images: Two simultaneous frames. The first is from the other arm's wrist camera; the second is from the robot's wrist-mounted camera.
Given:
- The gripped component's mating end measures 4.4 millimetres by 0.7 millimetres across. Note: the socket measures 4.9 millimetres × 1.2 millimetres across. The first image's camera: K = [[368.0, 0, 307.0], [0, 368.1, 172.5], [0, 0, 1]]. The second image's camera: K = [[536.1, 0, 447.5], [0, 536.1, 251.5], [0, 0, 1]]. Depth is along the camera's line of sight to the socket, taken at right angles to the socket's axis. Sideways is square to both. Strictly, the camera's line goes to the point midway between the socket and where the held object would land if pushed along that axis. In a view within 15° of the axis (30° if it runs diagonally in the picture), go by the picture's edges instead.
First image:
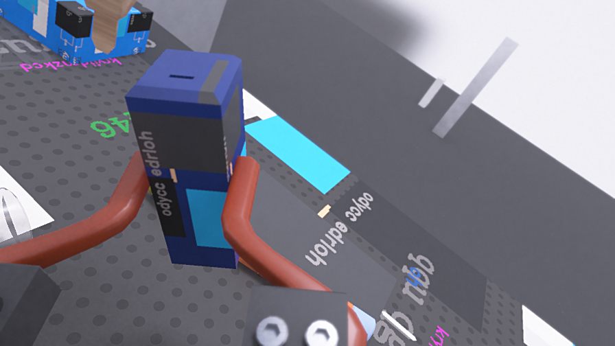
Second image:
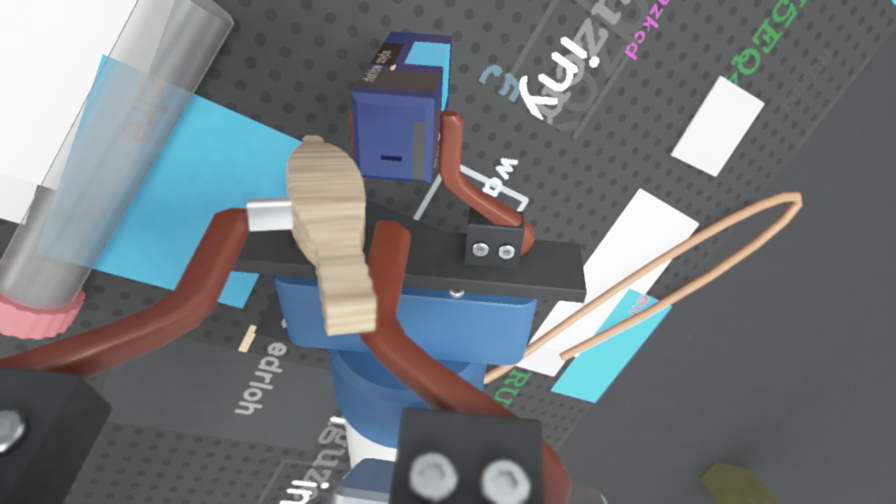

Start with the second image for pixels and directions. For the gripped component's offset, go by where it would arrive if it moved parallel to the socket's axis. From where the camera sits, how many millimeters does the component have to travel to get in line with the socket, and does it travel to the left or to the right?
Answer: 17.8 mm, to the right
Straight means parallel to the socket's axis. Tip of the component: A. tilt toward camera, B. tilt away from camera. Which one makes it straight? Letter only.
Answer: A
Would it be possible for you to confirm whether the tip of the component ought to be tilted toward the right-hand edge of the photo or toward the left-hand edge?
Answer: It ought to be tilted toward the right-hand edge.
